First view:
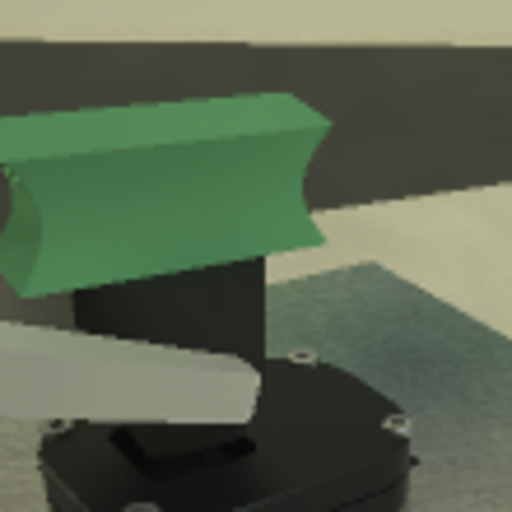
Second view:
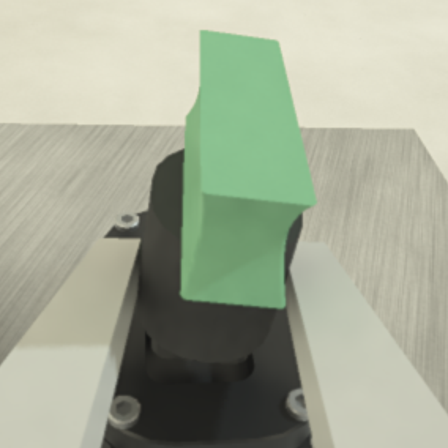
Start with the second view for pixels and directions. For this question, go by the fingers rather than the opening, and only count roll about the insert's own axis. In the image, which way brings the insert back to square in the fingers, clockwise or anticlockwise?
clockwise

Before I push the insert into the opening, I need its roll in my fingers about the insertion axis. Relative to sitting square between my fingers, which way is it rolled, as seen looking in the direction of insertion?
Counterclockwise

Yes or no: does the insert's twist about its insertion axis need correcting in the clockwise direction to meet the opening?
No

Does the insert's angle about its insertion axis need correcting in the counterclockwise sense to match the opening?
Yes.

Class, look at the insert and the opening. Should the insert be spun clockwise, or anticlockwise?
anticlockwise

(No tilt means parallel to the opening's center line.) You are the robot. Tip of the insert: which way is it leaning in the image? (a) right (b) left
b

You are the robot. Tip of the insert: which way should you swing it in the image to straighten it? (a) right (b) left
a
